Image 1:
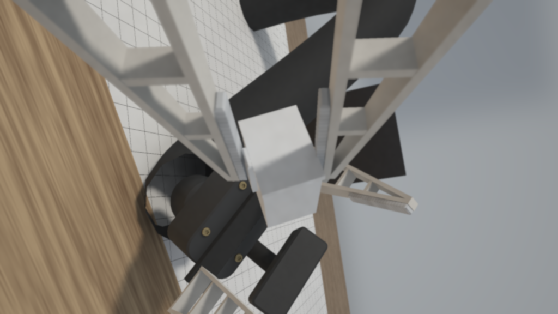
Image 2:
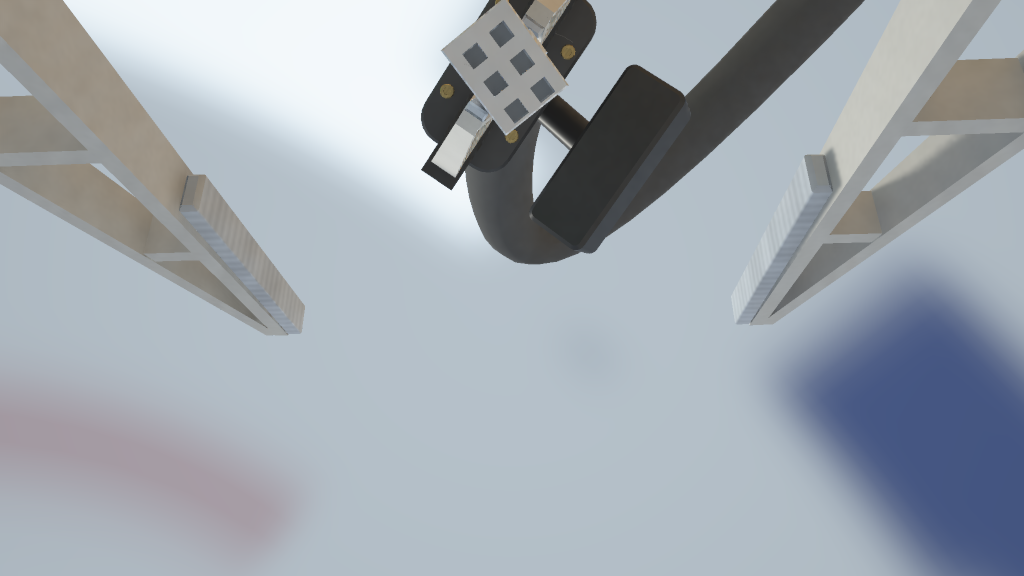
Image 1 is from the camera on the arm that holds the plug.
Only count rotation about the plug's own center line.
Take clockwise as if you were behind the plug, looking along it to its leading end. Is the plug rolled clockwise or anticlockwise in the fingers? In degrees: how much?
18° anticlockwise
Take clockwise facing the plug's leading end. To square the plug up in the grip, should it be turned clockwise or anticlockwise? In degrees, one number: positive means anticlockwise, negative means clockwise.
18
